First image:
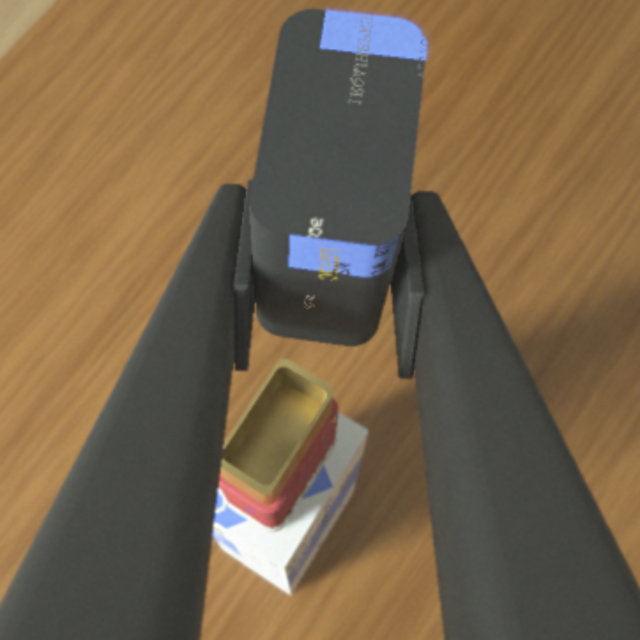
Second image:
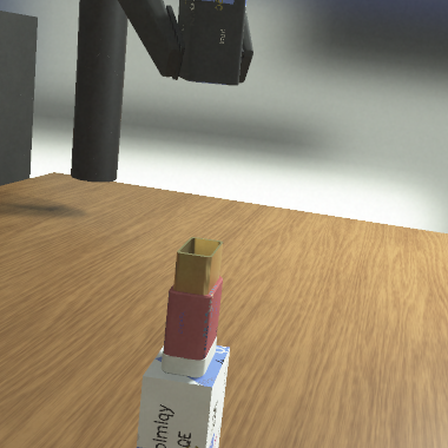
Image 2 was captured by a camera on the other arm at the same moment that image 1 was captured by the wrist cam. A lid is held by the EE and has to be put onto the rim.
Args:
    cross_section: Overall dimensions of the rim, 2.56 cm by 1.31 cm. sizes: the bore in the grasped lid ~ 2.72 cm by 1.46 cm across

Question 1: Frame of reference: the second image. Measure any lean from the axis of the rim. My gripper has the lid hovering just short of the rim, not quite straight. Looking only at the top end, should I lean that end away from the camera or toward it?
Away from the camera.
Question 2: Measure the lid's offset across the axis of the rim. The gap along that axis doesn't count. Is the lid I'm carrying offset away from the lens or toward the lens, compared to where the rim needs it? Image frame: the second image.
It's offset toward the lens.
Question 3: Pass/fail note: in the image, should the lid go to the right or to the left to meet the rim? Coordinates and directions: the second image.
To the right
